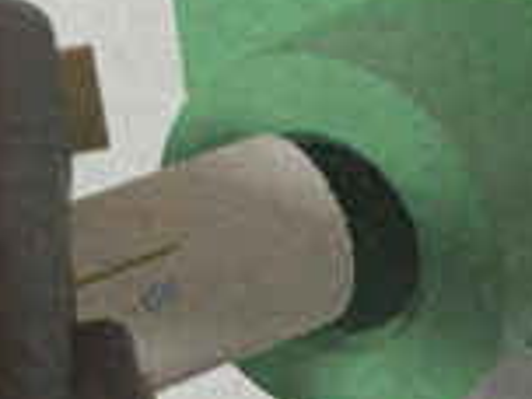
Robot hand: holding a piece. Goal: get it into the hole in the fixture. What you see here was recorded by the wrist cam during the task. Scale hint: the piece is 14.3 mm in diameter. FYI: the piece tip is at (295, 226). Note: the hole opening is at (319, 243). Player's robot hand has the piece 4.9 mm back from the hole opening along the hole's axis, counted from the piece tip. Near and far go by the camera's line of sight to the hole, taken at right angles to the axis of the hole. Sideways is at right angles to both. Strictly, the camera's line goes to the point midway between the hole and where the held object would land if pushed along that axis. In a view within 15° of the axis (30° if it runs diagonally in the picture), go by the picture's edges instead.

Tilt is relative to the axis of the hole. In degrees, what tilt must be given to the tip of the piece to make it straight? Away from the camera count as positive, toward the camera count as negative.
+20°

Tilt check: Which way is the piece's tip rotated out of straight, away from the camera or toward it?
The tip is rotated 20° toward the camera.

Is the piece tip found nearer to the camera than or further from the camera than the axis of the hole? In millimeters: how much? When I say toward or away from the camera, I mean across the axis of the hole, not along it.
Nearer, 3.0 mm

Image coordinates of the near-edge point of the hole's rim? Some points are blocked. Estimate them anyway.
(388, 198)

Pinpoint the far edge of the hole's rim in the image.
(256, 284)

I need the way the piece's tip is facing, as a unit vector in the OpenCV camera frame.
[0.88, -0.23, 0.42]

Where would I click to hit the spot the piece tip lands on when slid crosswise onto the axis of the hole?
(285, 266)

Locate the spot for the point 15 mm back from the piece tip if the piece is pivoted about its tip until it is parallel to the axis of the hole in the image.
(178, 302)

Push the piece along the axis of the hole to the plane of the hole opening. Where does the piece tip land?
(330, 203)

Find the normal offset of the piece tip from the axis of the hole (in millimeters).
3.6 mm
